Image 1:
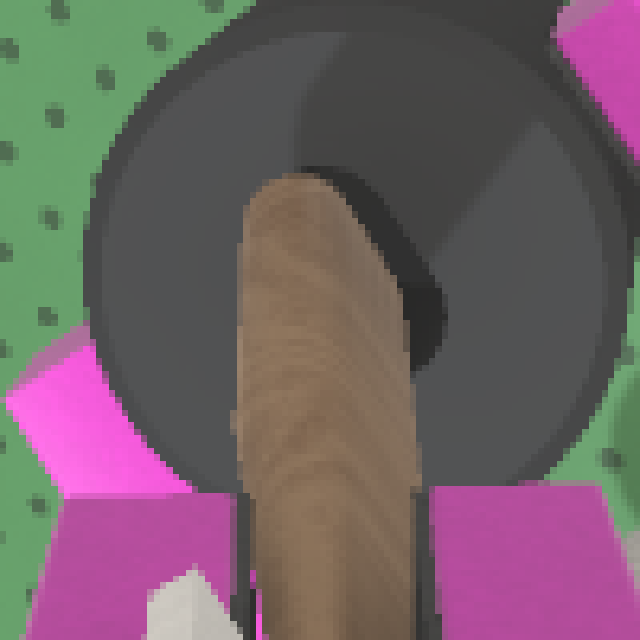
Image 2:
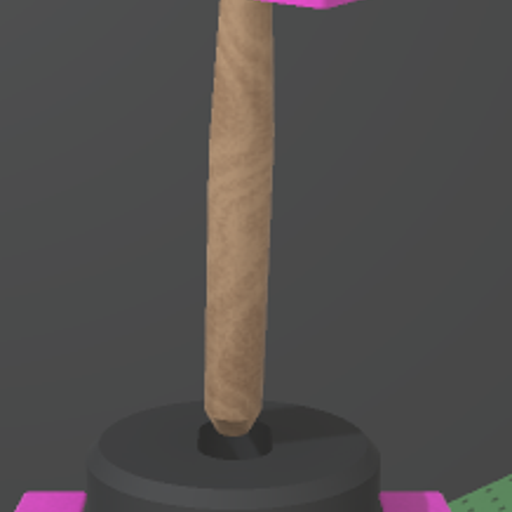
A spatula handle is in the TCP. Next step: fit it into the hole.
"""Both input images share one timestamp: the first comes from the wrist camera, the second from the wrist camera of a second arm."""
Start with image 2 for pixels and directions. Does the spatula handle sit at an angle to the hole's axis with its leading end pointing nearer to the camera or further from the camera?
further
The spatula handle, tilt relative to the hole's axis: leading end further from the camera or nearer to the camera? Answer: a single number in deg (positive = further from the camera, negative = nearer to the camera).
11.6
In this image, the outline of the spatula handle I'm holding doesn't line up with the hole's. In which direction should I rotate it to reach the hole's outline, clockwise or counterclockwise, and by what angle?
Counterclockwise, 3.8°.
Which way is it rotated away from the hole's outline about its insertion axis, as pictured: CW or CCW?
CW
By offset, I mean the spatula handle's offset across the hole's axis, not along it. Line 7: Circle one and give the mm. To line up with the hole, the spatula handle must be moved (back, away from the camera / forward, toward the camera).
Forward, toward the camera, 3 mm
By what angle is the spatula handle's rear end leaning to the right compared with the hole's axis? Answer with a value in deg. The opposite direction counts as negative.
1.5
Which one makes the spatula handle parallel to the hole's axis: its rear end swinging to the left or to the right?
left
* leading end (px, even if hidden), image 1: (322,247)
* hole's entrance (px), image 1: (349,275)
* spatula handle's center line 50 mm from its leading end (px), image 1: (333,554)
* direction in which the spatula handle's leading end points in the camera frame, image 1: [0.01, -0.26, 0.96]
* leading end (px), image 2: (233,420)
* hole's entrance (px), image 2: (235,438)
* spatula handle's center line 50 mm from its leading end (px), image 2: (244,55)
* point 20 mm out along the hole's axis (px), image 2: (235,293)
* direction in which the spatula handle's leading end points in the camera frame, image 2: [-0.03, 0.91, 0.41]
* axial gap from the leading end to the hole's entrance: 2 mm
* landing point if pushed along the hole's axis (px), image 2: (233,431)
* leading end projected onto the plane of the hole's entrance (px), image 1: (325,243)
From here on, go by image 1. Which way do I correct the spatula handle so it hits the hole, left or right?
right
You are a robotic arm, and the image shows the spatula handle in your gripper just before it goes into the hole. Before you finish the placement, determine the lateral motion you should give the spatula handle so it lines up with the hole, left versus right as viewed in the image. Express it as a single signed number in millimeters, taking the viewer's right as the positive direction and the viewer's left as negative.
+2 mm
